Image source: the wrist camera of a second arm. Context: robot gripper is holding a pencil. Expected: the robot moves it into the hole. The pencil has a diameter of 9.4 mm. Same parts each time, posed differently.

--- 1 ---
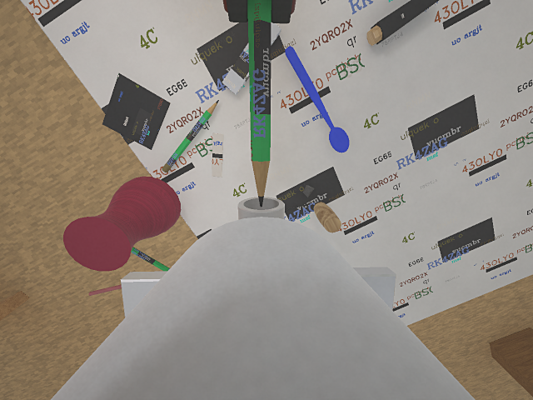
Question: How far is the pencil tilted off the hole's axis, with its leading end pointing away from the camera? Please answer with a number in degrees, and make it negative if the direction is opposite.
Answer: 0
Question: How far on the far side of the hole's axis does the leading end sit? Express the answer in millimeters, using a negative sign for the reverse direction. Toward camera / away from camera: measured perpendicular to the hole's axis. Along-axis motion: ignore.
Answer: -5
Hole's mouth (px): (261, 203)
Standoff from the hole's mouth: 0 mm

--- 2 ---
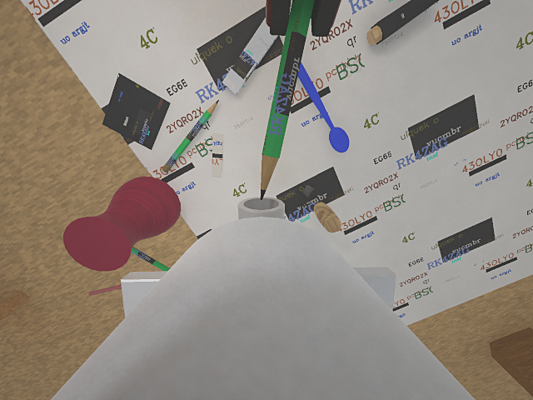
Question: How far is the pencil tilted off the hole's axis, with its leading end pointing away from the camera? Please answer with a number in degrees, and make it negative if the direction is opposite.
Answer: -3
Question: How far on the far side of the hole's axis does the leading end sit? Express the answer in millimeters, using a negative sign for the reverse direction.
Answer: 1
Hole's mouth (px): (261, 203)
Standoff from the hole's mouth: 2 mm
